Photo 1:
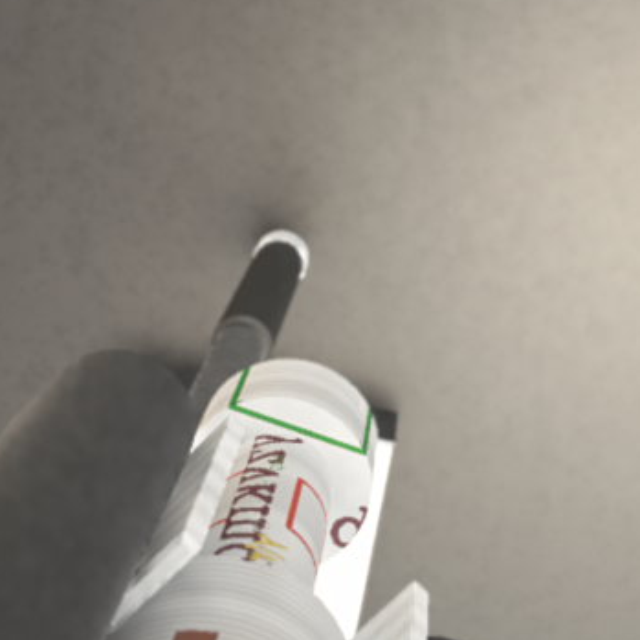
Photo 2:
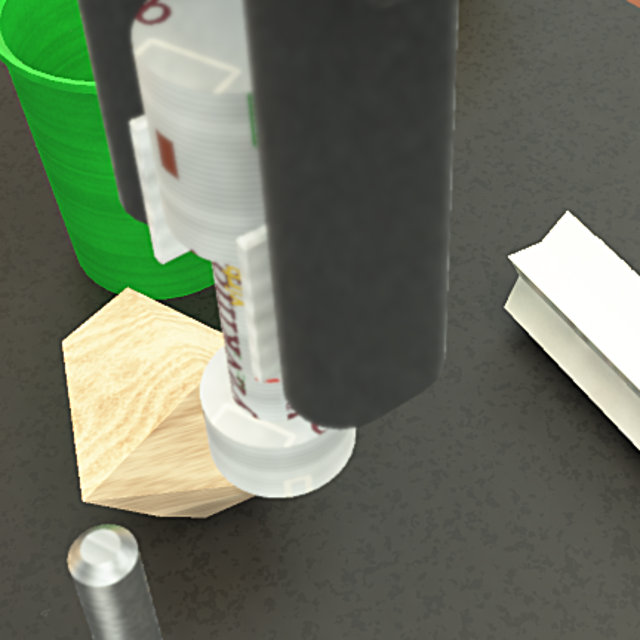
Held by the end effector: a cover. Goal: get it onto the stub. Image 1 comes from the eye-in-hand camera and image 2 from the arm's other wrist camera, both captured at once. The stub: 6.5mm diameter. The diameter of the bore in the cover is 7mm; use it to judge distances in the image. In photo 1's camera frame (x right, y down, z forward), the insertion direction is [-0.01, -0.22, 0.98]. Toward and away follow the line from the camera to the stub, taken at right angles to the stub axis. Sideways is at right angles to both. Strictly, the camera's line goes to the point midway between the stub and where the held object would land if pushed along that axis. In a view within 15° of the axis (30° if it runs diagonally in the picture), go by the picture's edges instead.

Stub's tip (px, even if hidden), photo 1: (125, 599)
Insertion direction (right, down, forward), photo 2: [0.00, 0.71, 0.70]
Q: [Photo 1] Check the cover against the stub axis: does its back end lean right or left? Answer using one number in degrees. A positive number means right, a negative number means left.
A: 0.0
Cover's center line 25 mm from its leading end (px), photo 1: (243, 602)
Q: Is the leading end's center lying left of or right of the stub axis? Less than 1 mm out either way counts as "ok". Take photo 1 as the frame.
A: Right
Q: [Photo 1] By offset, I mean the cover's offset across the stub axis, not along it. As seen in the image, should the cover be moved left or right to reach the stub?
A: Left
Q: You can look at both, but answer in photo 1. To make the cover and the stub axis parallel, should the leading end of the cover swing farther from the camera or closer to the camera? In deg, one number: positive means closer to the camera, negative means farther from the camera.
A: 0.0
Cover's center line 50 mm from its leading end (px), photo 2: (238, 30)
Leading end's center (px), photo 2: (282, 436)
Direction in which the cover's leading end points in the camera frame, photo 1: [-0.01, -0.22, 0.98]
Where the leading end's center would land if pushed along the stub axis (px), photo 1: (289, 440)
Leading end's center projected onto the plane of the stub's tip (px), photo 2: (282, 437)
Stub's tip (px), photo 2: (100, 546)
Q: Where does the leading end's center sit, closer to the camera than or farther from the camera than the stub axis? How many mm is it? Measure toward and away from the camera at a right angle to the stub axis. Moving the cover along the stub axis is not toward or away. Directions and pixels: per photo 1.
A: Closer, 18.6 mm
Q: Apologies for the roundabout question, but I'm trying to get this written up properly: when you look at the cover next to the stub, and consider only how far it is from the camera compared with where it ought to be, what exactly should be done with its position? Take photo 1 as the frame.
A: Move it farther from the camera
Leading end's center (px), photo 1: (289, 441)
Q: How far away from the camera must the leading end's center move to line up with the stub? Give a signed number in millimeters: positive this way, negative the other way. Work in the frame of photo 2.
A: -7.5
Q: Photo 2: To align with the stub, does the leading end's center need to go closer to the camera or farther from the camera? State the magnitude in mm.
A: Closer, 7.5 mm
